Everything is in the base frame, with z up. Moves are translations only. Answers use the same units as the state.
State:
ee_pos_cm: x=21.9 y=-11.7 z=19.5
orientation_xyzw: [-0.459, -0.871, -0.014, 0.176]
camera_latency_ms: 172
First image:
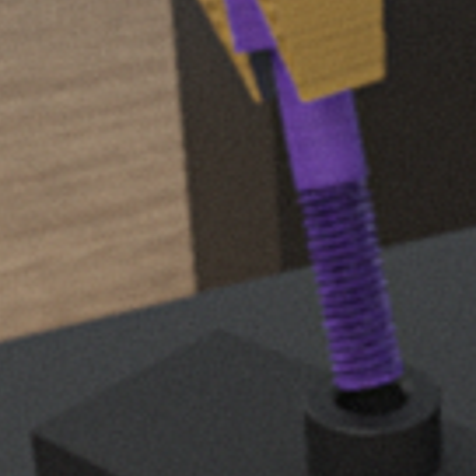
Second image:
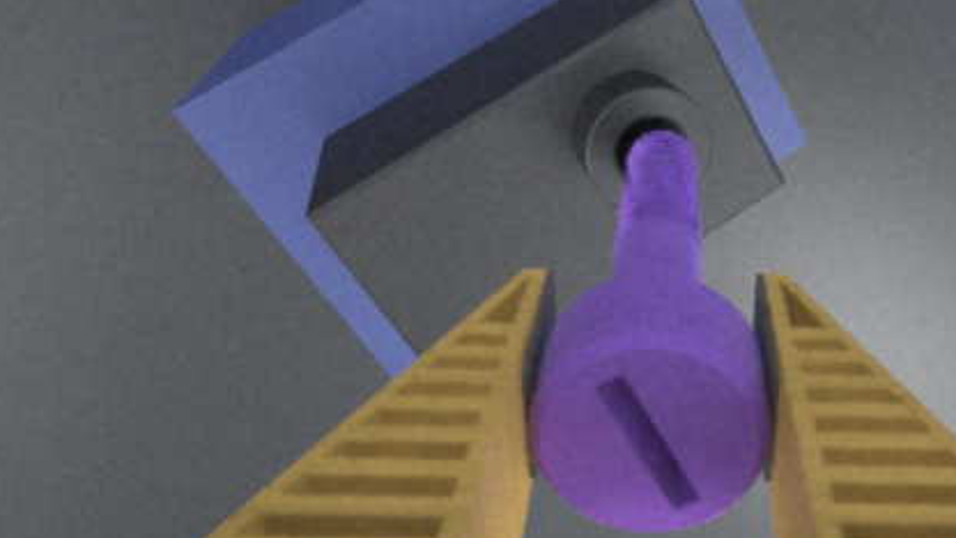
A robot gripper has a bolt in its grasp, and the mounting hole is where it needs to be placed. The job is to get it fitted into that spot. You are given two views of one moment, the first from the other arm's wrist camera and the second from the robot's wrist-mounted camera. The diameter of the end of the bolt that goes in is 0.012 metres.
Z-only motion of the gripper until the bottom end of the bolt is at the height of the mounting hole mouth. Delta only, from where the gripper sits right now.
x=0.0 y=0.0 z=-0.4
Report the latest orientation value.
[-0.459, -0.871, -0.014, 0.176]
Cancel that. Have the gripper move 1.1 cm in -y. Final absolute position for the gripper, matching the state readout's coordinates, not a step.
x=21.9 y=-12.8 z=19.5
